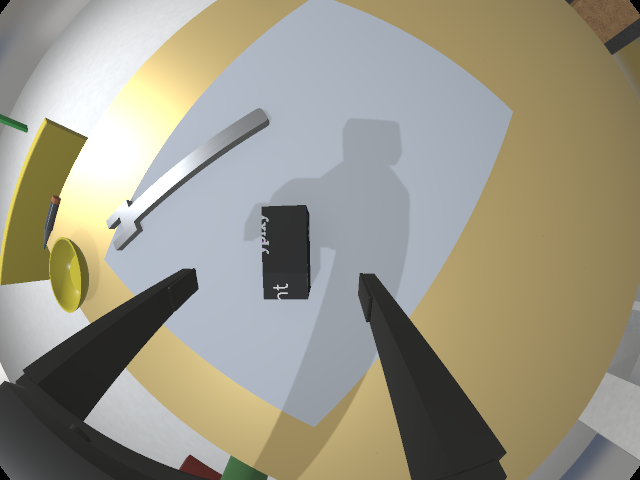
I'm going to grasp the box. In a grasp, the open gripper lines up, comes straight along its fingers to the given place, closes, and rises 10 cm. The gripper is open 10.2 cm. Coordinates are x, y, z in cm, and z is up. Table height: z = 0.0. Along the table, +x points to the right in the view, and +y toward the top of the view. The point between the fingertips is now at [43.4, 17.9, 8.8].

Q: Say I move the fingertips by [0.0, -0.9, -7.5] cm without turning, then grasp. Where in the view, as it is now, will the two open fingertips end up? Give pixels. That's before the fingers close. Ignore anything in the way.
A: [235, 277] and [345, 280]

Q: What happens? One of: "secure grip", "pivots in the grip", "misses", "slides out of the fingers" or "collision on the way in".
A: secure grip
